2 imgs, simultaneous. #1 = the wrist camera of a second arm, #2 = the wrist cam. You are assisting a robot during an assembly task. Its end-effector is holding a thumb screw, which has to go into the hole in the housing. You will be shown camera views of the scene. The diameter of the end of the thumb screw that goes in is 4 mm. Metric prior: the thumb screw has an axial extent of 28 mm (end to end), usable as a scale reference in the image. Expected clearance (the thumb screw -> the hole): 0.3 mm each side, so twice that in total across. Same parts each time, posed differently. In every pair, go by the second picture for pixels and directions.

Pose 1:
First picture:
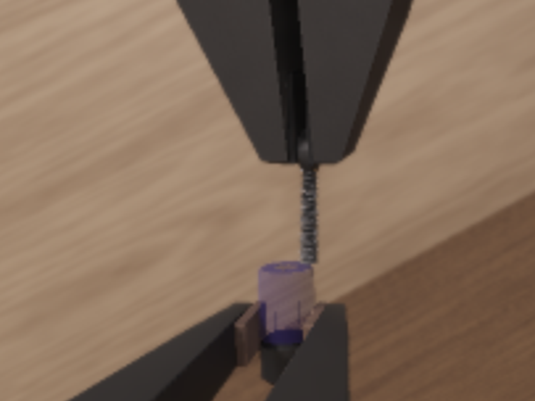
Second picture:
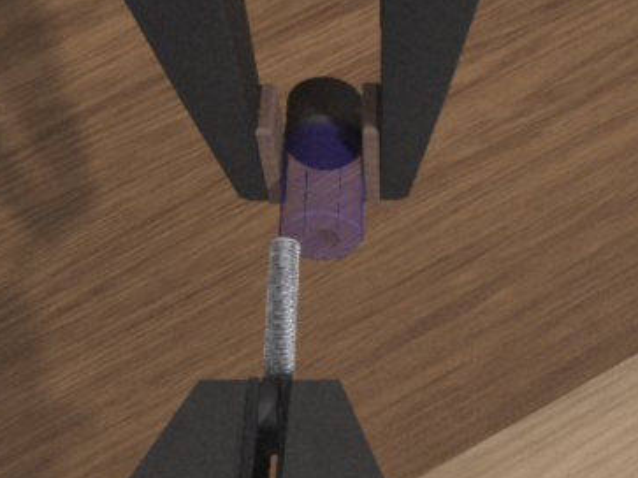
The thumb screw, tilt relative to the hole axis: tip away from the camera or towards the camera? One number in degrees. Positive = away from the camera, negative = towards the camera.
-5
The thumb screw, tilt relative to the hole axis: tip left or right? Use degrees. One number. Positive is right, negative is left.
0
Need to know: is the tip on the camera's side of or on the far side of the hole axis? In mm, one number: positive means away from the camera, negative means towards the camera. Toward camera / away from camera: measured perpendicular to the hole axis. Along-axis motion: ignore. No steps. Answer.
0.6
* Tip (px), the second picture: (284, 244)
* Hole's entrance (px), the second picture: (320, 238)
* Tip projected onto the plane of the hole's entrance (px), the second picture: (284, 238)

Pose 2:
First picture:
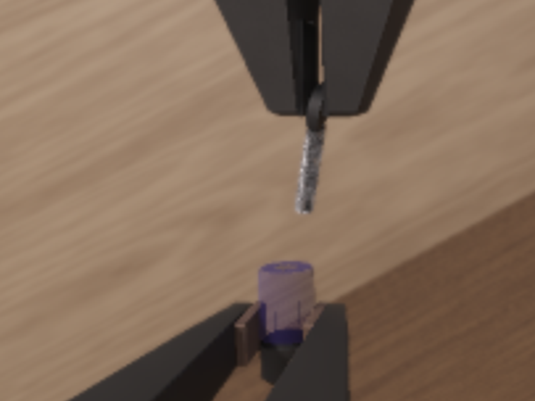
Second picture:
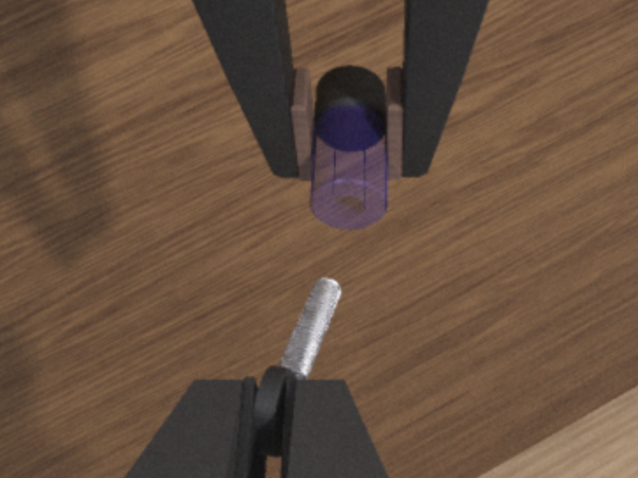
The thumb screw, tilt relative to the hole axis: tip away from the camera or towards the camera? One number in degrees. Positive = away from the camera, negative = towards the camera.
16
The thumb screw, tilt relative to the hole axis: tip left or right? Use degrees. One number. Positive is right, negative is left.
14
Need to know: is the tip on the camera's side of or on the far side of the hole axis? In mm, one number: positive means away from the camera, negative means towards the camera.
3.9
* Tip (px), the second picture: (327, 288)
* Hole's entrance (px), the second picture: (348, 207)
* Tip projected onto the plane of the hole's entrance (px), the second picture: (330, 223)

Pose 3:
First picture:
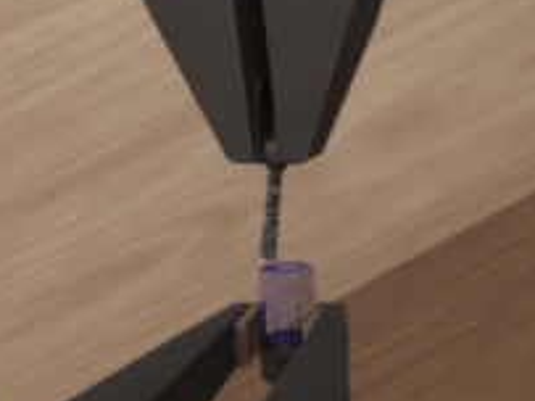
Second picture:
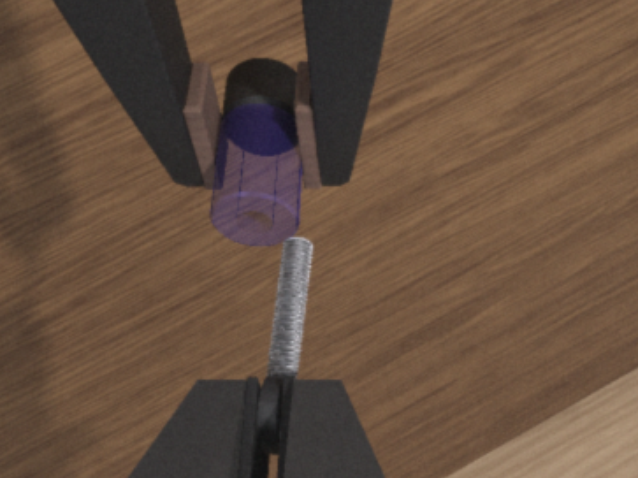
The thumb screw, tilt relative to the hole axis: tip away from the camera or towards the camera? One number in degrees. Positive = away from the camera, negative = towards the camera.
-7
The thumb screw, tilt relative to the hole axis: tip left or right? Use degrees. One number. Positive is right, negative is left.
3
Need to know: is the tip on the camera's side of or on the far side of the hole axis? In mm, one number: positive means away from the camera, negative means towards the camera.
3.1
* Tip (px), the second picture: (298, 243)
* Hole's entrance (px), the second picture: (254, 222)
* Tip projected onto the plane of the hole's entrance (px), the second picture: (298, 241)
